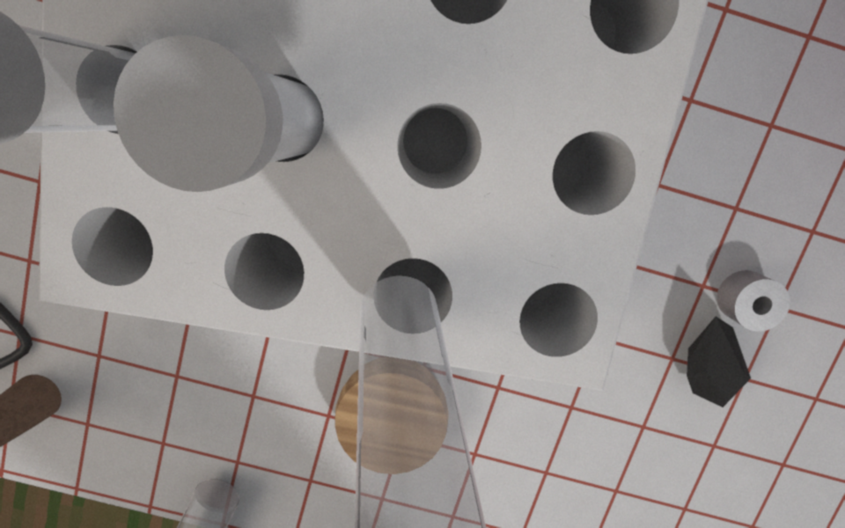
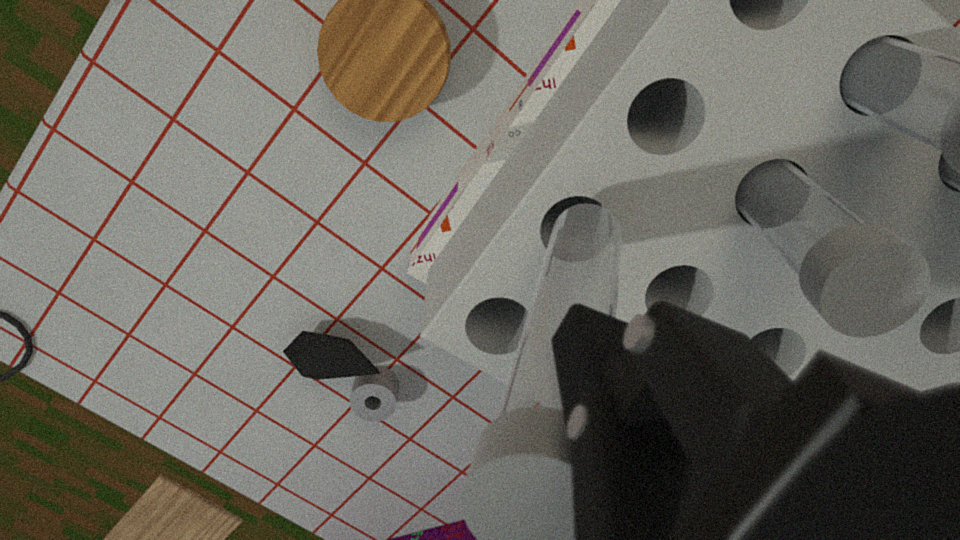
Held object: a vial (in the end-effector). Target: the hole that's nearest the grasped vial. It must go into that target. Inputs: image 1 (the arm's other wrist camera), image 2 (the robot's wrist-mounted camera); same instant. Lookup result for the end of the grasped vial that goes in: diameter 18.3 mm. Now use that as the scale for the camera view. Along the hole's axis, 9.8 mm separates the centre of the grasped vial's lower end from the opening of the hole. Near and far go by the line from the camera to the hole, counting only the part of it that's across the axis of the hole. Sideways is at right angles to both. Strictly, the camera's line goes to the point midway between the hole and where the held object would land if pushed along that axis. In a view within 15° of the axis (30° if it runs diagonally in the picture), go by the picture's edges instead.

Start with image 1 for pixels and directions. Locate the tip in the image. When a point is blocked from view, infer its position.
(398, 308)

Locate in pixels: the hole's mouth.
(413, 296)

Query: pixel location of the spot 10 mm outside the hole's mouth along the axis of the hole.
(412, 308)

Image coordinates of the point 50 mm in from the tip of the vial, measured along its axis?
(413, 461)

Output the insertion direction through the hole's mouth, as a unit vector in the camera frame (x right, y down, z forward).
[0.00, -0.24, 0.97]

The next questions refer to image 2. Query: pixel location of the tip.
(587, 234)

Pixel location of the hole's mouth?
(576, 229)

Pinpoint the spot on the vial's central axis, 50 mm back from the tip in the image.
(569, 333)

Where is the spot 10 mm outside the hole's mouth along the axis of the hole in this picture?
(581, 245)

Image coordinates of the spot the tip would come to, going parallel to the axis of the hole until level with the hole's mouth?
(582, 220)

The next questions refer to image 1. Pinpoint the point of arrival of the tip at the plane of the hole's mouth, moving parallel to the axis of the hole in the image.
(400, 296)

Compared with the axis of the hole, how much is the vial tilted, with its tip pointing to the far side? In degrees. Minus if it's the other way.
-11

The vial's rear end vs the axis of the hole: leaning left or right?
Right

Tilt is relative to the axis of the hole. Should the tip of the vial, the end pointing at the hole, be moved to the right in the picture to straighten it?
Yes

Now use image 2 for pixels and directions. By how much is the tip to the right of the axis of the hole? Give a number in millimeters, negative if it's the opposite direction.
2.4

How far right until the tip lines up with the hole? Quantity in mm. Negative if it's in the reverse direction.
-2.4
